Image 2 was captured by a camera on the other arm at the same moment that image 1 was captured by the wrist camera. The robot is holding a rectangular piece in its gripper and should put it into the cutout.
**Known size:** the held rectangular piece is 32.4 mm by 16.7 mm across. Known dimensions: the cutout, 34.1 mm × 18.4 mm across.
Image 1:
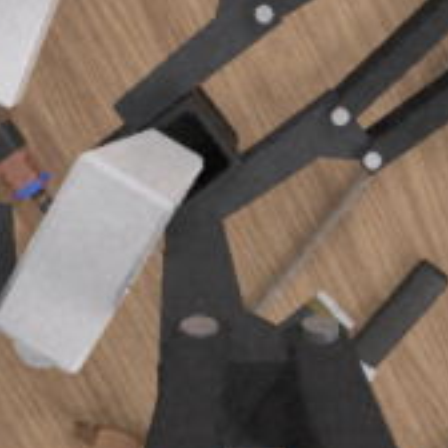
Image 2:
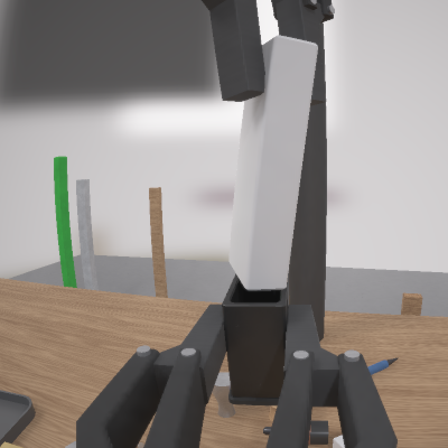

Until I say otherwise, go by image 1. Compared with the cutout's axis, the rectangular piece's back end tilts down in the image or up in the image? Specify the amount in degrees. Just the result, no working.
6° up
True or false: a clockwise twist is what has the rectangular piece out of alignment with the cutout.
False
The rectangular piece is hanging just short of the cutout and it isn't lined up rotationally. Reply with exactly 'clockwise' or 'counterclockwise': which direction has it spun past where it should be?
counterclockwise
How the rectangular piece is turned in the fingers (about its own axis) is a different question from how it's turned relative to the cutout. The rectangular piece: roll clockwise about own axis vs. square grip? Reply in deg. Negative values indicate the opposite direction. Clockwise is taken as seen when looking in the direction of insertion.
+30
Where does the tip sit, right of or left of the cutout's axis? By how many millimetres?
3.2 mm left
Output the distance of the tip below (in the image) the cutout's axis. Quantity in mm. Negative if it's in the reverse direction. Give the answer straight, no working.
+5.0
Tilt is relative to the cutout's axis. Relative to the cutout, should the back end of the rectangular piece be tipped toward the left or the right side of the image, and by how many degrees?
Toward the right side, 4 degrees
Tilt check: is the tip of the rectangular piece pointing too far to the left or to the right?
right
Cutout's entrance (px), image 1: [158, 176]
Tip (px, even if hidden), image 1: [146, 196]
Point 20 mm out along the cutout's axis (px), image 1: [156, 193]
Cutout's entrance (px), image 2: [258, 284]
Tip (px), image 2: [255, 275]
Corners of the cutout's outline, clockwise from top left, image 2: [242, 270], [283, 270], [279, 302], [229, 302]
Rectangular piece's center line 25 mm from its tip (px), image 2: [261, 217]
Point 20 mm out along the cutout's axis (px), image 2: [257, 237]
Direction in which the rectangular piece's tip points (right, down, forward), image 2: [-0.13, 0.94, 0.33]
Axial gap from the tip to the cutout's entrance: 1.8 mm
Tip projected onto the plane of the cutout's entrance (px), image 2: [255, 279]
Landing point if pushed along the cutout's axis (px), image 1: [146, 195]
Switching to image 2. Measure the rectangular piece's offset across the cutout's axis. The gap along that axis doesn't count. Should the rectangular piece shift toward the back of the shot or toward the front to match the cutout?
Toward the front
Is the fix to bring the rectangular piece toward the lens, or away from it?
Toward the lens, 5.8 mm.
